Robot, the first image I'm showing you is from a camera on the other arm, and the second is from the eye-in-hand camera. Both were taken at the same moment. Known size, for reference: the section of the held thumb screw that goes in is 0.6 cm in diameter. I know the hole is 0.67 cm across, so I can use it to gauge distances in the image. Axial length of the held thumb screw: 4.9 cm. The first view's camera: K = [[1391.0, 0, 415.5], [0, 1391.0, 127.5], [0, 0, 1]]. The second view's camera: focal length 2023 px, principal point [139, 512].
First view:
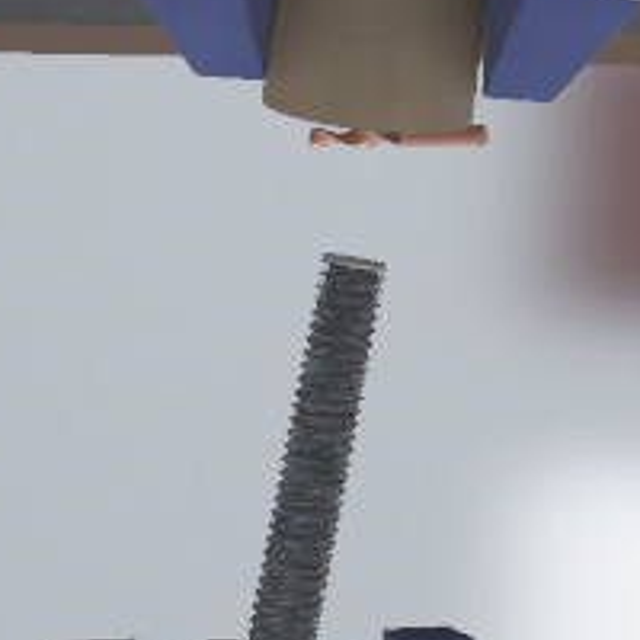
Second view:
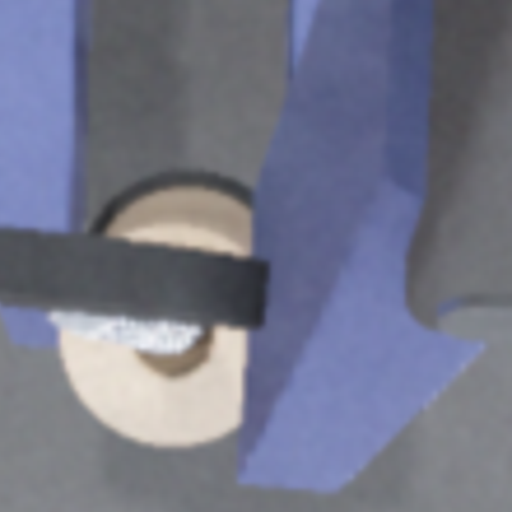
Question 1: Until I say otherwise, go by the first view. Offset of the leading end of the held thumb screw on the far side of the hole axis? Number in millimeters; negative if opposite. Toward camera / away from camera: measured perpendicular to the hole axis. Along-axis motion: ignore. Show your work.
Tip at [355, 258], hole at [367, 110]
Gap along the axis ≈ 12.0 mm
Pushed straight in, it lands at [370, 119]
Its miss has a component of 9.1 px to the near side
Scale that way ≈ 2.2 px/mm
Offset = 9.1 / 2.2 = 4.1 mm
Answer: -4.1
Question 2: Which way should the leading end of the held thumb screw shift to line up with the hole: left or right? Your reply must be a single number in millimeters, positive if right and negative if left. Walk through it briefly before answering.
Tip at [355, 258], hole at [367, 110]
Gap along the axis ≈ 12.0 mm
Pushed straight in, it lands at [370, 119]
Its miss has a component of 4.2 px right
Scale that way ≈ 11.89 px/mm
Offset = 4.2 / 11.89 = 0.4 mm
Answer: -0.4
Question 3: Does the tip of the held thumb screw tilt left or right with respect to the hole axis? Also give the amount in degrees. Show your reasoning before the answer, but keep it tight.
Tip at [355, 258]
30 mm back along its center line: [286, 612]
If it were straight, that would be at [320, 583]
The difference has a component of 29.3 px left
At about 11.64 px/mm, that's 29.3 / 11.64 = 2.5 mm
Its rear end leans asin(2.5 / 30) = 5° that way, so its tip points right
Answer: right, 5°
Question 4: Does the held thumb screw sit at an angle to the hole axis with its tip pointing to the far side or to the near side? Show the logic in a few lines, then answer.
Tip at [355, 258]
30 mm back along its center line: [286, 612]
If it were straight, that would be at [320, 583]
The difference has a component of 41.5 px to the near side
At about 6.14 px/mm, that's 41.5 / 6.14 = 6.8 mm
Its rear end leans asin(6.8 / 30) = 13° that way, so its tip points to the far side
Answer: far side
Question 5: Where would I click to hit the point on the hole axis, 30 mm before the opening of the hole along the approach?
[332, 437]
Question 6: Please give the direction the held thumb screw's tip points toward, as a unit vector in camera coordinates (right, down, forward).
[0.19, -0.98, 0.04]
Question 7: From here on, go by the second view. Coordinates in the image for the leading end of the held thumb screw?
[168, 313]
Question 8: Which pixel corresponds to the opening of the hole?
[172, 336]
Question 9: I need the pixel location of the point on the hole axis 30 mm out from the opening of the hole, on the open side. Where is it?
[146, 422]
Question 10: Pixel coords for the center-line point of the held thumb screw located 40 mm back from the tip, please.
[66, 277]
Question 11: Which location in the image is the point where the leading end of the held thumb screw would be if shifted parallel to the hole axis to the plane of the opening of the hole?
[177, 286]
